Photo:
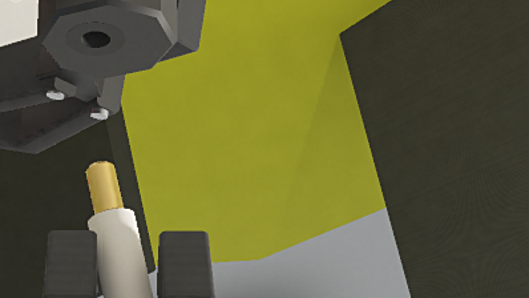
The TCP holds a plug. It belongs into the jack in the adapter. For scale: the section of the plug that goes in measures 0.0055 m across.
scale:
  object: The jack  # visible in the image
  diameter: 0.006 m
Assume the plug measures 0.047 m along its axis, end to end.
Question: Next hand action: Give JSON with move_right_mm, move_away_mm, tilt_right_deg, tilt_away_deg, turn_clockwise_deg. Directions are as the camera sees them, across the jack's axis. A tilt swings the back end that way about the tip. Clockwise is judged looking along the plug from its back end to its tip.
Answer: {"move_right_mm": -1.1, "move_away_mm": 0.6, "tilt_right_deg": -12, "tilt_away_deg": 0, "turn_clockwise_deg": 0}
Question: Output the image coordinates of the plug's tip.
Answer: (99, 165)
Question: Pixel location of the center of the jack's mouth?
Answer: (95, 39)
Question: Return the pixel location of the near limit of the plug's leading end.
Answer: (99, 161)
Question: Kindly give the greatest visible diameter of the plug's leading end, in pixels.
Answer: 20
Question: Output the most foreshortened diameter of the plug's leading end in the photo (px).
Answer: 8
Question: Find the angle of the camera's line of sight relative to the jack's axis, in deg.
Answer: 57
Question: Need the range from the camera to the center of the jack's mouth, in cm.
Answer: 18.8 cm
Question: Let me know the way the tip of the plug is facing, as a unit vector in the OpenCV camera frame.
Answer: [-0.19, -0.92, 0.34]
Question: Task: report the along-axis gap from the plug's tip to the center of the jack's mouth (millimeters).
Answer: 28
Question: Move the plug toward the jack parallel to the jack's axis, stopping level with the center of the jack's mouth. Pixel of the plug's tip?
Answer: (101, 37)
